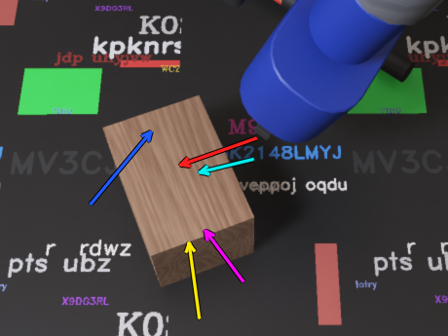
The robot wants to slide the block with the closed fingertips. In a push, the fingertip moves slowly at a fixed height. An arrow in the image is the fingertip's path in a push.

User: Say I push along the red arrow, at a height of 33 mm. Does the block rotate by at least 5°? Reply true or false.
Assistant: true
